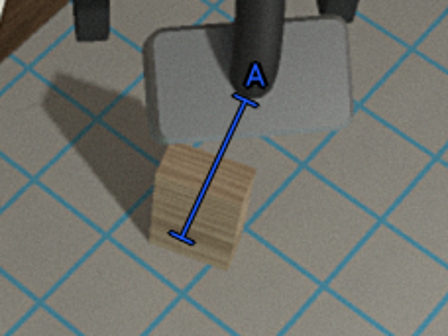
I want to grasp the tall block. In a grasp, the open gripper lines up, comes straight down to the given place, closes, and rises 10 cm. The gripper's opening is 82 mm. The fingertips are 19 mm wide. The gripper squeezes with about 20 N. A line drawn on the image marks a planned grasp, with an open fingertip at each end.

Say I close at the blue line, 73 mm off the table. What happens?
The fingers miss it, and close on air.
